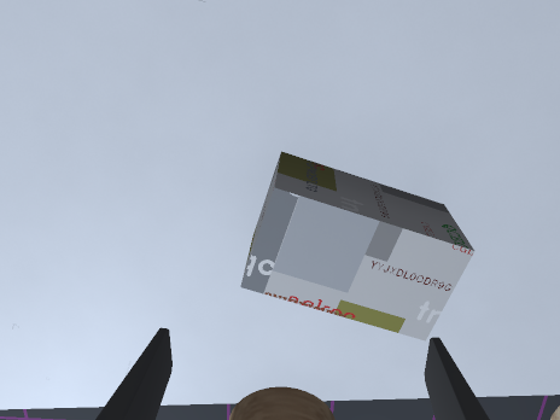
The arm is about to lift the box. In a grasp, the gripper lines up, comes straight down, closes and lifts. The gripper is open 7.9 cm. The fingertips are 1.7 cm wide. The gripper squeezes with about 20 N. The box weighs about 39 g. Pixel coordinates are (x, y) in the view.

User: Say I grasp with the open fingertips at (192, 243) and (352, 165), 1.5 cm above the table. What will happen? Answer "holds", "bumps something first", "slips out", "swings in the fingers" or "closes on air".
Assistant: slips out
